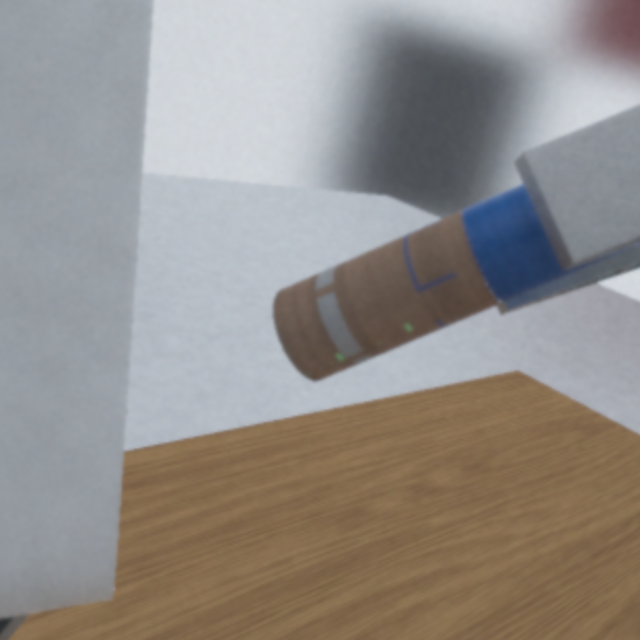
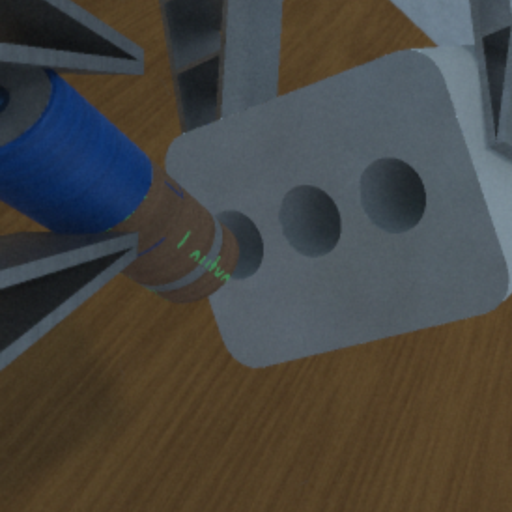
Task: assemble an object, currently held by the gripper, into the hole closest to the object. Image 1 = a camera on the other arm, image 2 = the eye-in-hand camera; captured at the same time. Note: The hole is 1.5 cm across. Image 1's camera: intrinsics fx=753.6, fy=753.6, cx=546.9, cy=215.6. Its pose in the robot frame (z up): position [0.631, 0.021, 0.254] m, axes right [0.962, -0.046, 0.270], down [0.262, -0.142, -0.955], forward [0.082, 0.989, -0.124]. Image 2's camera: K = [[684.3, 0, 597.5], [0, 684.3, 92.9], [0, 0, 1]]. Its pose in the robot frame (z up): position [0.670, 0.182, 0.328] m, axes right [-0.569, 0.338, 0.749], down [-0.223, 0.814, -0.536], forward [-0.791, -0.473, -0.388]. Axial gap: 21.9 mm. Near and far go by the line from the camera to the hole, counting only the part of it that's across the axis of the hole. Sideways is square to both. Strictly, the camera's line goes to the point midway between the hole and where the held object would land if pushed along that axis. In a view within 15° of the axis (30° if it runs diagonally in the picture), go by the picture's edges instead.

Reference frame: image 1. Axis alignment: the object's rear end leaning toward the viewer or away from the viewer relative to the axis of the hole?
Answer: Toward

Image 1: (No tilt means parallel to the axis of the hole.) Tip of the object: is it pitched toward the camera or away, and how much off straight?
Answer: Away, 37°

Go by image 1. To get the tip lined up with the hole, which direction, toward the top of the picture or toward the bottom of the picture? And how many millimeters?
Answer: Up, 5.8 mm

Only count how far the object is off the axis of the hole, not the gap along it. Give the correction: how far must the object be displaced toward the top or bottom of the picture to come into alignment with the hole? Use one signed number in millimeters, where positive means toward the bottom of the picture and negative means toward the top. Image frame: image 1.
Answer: -5.8 mm

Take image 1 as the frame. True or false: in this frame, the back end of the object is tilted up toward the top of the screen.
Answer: True

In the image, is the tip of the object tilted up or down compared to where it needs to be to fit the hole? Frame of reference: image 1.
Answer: down
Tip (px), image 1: [299, 335]
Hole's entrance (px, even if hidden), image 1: [128, 293]
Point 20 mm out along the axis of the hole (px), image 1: [287, 294]
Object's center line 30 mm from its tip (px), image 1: [489, 253]
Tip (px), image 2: [196, 262]
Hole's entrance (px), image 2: [309, 221]
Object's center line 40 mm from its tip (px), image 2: [45, 149]
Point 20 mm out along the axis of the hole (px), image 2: [231, 253]
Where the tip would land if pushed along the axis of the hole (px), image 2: [286, 226]
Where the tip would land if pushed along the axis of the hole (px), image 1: [125, 338]

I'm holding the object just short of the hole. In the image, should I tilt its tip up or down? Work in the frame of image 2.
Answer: Up

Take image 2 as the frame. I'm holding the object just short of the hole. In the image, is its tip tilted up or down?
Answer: Down
